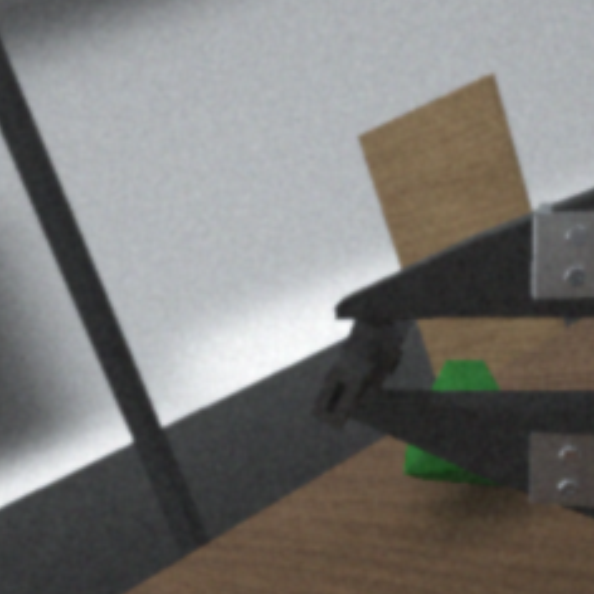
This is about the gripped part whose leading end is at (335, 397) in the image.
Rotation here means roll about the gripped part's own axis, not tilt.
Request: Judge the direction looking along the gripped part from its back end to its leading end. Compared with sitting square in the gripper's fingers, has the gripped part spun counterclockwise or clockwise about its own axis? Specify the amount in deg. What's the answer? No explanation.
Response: 27.8° counterclockwise

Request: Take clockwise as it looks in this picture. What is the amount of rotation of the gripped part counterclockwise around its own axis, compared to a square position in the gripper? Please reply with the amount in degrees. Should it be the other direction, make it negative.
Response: -27.8
